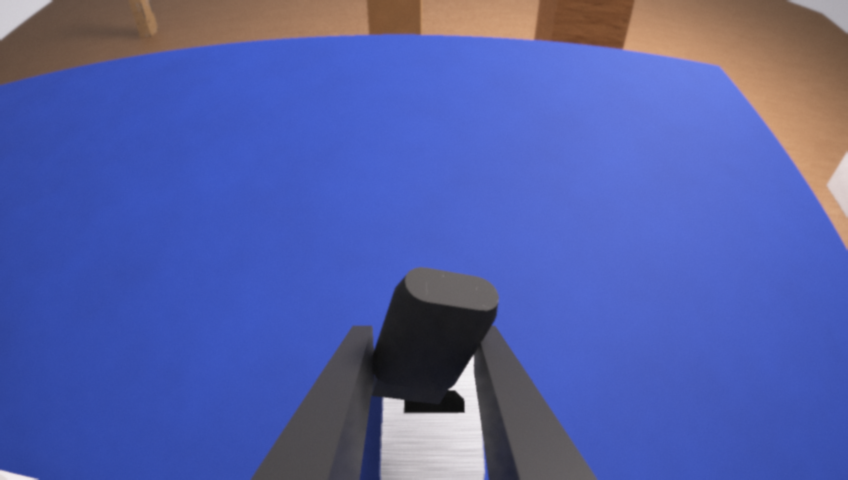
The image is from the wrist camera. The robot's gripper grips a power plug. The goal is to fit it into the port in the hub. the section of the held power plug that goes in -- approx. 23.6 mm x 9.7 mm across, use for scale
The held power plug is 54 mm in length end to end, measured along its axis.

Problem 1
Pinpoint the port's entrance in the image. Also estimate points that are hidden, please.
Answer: (434,401)
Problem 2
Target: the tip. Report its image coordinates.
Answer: (405,388)
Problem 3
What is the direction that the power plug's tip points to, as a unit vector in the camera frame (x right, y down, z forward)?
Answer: [-0.26, 0.72, 0.64]
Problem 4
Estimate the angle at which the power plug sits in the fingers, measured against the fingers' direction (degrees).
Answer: 65
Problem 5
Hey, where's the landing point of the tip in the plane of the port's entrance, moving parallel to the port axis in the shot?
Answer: (407,411)
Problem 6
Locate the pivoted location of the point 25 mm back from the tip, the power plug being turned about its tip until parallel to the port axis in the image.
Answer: (402,356)
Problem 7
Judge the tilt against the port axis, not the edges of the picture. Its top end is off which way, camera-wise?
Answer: Away from the camera.
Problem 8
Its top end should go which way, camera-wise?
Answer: Toward the camera.
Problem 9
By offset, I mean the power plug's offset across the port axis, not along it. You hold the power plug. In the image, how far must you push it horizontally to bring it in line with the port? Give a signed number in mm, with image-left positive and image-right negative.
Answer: -10.4 mm
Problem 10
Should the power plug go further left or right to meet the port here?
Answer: right
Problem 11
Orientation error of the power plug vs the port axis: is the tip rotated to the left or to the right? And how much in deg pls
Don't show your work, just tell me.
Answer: 15° left
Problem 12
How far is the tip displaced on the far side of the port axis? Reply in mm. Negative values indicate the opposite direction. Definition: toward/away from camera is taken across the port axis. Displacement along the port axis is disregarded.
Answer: -4.1
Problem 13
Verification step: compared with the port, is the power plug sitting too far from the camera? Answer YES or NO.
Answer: NO
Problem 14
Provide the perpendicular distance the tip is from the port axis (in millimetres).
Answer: 11.2
